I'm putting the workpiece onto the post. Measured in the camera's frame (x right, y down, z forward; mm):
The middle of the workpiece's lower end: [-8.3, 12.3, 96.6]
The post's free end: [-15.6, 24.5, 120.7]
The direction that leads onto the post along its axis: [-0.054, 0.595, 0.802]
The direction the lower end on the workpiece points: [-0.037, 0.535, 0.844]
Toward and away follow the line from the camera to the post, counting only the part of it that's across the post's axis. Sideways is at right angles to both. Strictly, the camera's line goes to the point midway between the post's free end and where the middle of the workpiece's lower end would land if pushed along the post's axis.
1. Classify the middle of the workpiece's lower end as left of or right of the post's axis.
right
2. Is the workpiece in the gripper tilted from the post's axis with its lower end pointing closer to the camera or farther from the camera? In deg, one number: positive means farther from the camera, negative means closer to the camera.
4
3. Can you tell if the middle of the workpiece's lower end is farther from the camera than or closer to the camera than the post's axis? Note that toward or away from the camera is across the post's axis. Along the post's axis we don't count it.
closer
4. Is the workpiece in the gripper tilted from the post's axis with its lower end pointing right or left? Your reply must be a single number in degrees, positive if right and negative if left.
2
